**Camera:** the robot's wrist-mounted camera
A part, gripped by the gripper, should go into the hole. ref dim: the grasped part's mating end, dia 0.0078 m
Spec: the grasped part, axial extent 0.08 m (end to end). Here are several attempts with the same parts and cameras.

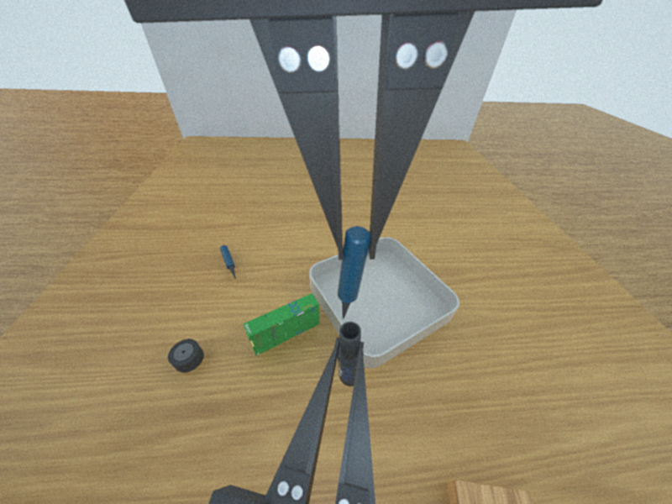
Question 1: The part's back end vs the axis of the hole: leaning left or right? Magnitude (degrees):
right, 7°

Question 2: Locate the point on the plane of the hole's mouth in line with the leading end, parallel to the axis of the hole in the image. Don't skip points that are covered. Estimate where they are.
(343,323)

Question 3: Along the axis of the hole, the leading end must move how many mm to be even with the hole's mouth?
7.3 mm

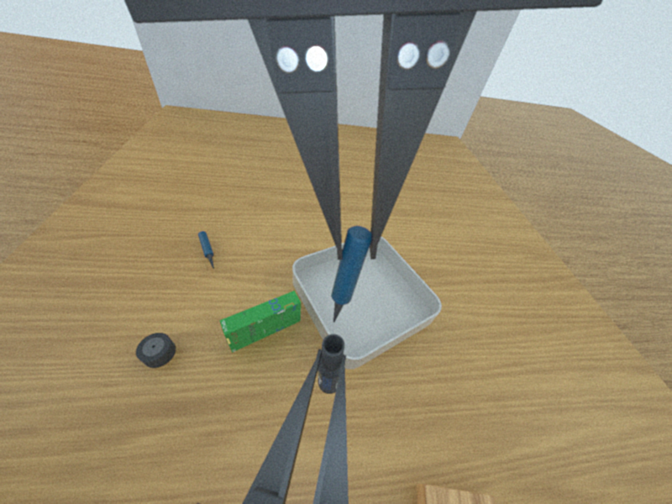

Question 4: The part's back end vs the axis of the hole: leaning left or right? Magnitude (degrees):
right, 7°

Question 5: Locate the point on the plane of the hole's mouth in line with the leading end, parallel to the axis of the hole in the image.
(333,325)

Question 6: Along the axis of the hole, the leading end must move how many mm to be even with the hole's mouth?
6.5 mm

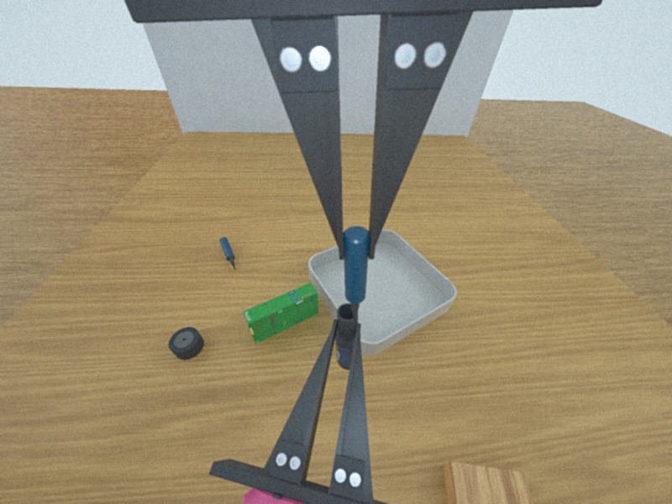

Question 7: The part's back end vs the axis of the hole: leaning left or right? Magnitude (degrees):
0°

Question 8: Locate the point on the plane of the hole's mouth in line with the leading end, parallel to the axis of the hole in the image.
(354,319)

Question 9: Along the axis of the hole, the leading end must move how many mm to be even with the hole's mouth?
0.1 mm

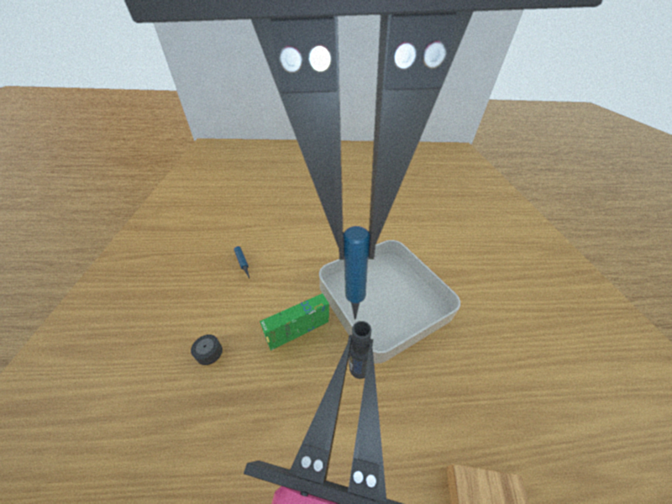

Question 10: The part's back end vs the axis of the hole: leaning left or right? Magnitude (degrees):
0°

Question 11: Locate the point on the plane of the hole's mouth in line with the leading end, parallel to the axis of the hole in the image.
(354,338)

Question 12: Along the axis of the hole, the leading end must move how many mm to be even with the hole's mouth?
28.2 mm

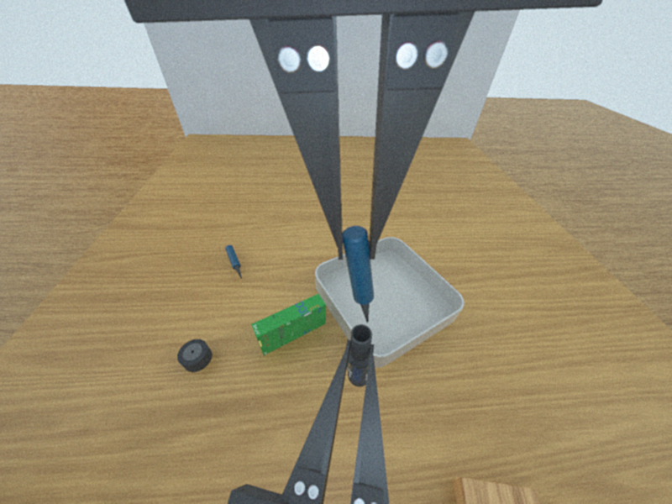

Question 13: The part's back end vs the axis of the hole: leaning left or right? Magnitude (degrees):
left, 7°

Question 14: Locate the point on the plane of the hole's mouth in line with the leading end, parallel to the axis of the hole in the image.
(366,330)

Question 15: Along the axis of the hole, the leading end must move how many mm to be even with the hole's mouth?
12.1 mm

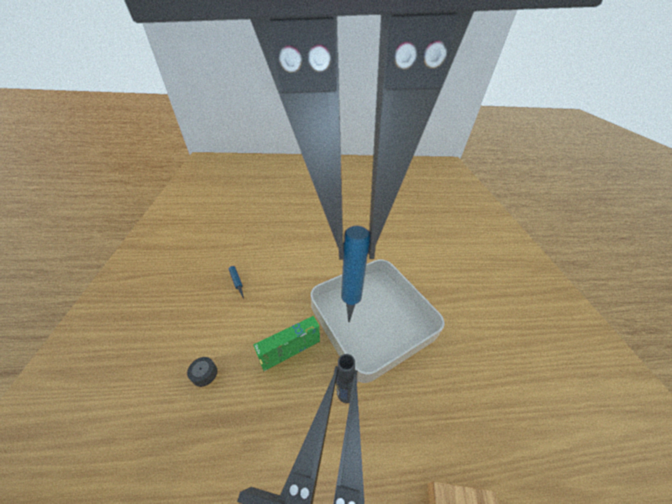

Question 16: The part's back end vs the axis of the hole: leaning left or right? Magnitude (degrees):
right, 3°

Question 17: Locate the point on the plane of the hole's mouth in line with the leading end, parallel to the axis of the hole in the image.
(348,362)

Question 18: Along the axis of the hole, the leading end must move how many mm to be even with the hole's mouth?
66.7 mm

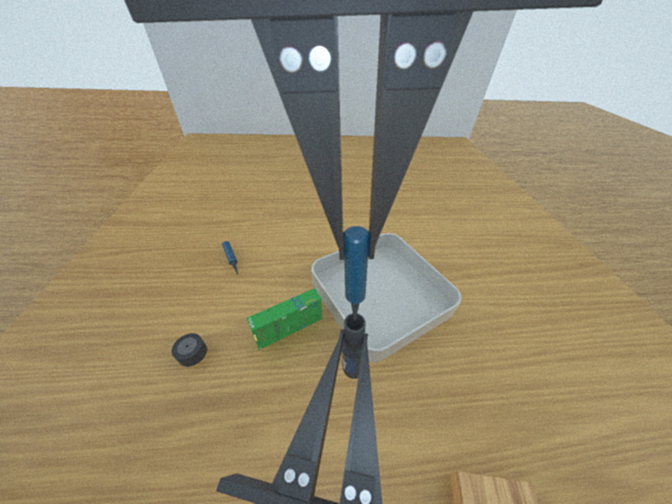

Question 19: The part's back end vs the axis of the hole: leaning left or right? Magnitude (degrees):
0°

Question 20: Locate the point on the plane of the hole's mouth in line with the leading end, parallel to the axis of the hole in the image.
(354,322)

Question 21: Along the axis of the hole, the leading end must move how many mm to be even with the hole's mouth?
3.5 mm

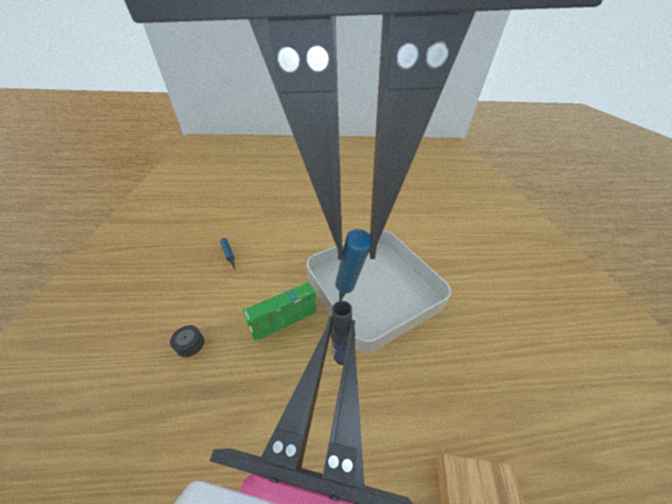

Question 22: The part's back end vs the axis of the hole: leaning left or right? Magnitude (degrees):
right, 8°

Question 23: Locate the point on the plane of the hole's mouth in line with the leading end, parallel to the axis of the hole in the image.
(340,307)

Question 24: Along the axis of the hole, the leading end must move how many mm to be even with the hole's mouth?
8.4 mm
